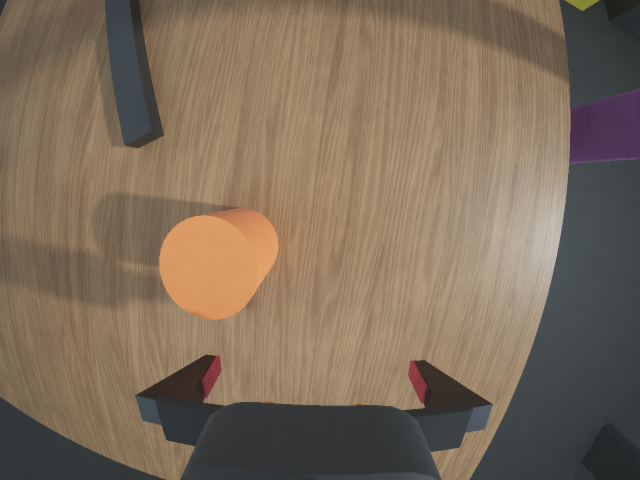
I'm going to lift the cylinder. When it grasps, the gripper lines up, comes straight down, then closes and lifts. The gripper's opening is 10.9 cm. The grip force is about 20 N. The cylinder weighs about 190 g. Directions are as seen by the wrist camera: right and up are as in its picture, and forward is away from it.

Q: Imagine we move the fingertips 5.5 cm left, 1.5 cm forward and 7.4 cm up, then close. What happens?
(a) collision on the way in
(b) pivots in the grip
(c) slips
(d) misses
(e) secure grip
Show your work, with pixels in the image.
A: Open fingertips: [145, 236] and [313, 240]
Their height above the table: 5.8 cm
Way in: clear.
The fingers overlap it by 2.5 cm from their tips.
Width at the pads: 5.3 cm
Once gripped, the pads press on it about 15° from head-on.
Weight: about 190 g
Center of mass: [227, 254], 1.3 cm horizontally from the middle of where it's gripped
The pads can hold that.
Answer: e
